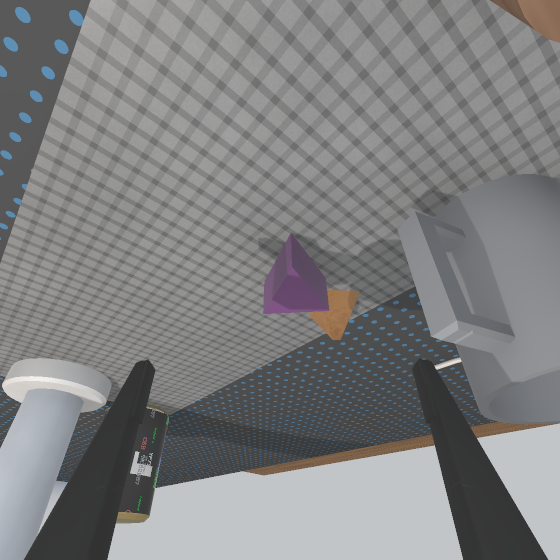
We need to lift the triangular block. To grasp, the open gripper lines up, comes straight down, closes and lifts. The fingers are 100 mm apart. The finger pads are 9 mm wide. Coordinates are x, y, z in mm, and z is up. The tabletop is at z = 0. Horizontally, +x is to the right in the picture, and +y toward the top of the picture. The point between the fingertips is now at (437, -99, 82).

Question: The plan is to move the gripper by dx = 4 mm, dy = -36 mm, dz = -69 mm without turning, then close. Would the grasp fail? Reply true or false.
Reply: false

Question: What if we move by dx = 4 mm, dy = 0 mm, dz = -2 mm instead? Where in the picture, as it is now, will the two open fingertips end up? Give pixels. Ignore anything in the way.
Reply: (165, 358) and (424, 357)

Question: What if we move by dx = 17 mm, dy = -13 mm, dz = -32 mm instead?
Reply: (212, 313) and (426, 312)
